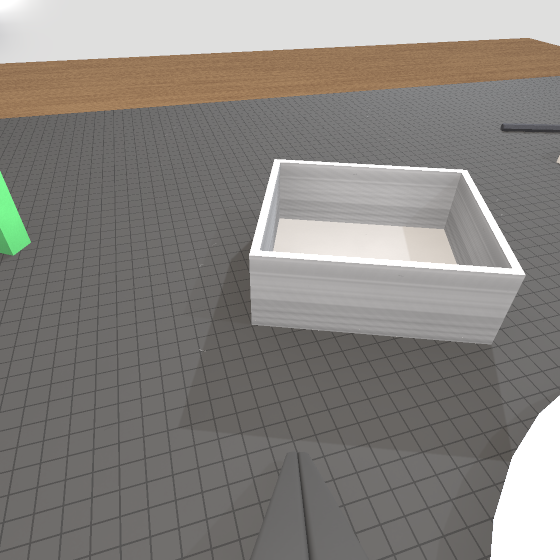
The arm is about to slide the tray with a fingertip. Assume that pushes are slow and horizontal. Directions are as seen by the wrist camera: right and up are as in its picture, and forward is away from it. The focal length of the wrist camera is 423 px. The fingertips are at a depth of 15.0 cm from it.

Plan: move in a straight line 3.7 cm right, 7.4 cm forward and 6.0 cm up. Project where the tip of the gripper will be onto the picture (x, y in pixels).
(360, 285)

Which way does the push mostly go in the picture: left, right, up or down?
up

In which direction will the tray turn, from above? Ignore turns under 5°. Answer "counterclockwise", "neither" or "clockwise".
neither
